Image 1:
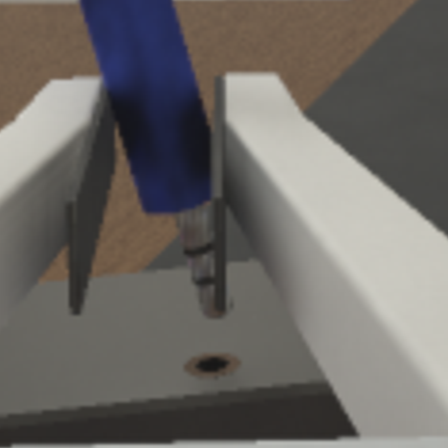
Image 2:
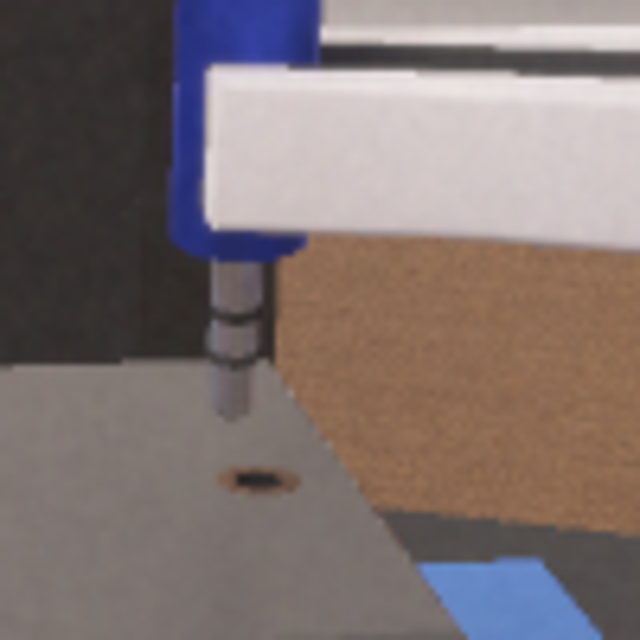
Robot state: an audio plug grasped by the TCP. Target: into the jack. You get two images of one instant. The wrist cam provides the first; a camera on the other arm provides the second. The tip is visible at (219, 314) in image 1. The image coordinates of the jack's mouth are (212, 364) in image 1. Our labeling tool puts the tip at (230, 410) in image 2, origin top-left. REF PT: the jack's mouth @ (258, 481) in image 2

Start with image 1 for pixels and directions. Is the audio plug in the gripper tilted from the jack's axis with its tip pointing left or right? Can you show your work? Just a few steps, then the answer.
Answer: Tip at (219, 314)
30 mm back along its center line: (143, 60)
If it were straight, that would be at (196, 52)
The difference has a component of 52.9 px left
At about 9.34 px/mm, that's 52.9 / 9.34 = 5.7 mm
Its back end leans asin(5.7 / 30) = 11° that way, so its tip points right
Final answer: Right
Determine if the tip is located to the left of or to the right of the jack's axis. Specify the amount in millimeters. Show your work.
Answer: Tip at (219, 314), jack at (212, 364)
Gap along the axis ≈ 5.0 mm
Pushed straight in, it lands at (223, 356)
Its miss has a component of 11.7 px right
Scale that way ≈ 9.07 px/mm
Offset = 11.7 / 9.07 = 1.3 mm
Final answer: Right, 1.3 mm
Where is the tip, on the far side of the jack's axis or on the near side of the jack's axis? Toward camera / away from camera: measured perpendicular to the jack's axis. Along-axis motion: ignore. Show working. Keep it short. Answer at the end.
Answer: Image 1: tip at (219, 314), jack at (212, 364)
Image 2: tip at (230, 410), jack at (258, 481)
Let g be the gap along the axis, d the offset away from image 1's camera, and s the offset to the right in image 1
s ≈ 1.3 mm
In image 1 it looks 5.3 mm out along the axis: 0.91 g + 0.42 d = 5.3
In image 2 it looks -2.2 mm across the axis (right is positive): -0.98 d - 0.18 s = -2.2
Solving: g = 4.9 mm, d = 2.0 mm
Final answer: Far side
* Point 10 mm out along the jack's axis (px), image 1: (204, 279)
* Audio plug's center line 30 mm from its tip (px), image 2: (249, 17)
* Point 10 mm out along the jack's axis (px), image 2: (264, 347)
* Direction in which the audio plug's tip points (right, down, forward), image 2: [-0.08, 0.83, 0.55]
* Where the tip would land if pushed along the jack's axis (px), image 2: (228, 475)
